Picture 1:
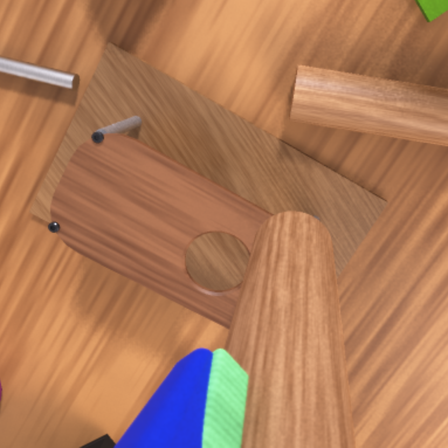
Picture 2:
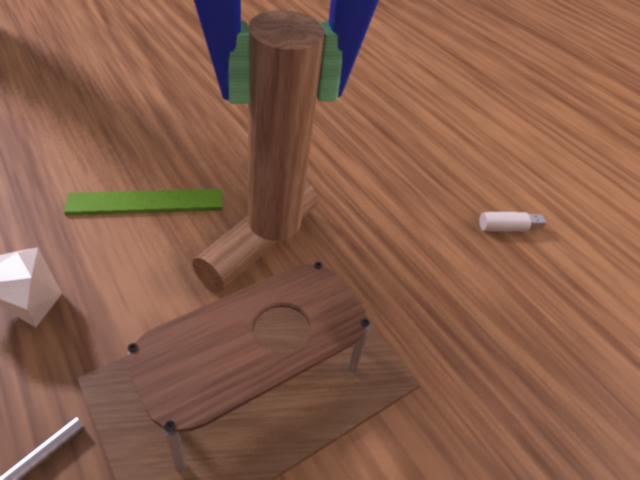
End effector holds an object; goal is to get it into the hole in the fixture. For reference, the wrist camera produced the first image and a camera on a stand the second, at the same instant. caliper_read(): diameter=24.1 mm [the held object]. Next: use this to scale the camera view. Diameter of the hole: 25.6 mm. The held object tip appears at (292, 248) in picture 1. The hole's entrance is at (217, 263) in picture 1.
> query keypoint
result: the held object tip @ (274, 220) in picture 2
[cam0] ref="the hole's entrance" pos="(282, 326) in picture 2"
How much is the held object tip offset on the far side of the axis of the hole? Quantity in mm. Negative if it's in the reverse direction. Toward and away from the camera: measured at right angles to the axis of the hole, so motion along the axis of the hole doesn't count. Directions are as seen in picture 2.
35.2

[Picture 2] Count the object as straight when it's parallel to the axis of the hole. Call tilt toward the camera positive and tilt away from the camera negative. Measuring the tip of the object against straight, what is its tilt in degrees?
-4°

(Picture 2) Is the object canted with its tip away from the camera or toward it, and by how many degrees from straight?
Tip away from the camera, 4°

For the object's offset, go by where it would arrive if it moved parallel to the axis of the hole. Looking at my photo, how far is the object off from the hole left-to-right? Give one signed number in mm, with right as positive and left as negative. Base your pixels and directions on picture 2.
-6.3 mm

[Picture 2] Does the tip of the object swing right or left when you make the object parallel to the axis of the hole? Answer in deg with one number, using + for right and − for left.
1

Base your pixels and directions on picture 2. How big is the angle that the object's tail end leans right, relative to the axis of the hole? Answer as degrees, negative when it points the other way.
1
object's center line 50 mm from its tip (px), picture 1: (283, 366)
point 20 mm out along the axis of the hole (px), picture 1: (208, 290)
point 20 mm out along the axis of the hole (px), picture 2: (284, 300)
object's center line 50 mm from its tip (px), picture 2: (280, 132)
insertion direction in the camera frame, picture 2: [-0.09, 0.69, 0.72]
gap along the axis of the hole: 32.7 mm
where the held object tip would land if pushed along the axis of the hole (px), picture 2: (272, 266)
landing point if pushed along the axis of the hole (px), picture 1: (291, 211)

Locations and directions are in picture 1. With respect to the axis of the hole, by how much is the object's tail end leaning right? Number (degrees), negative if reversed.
-3

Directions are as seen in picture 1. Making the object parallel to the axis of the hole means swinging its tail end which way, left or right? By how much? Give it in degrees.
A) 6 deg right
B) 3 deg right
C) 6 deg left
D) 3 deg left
B
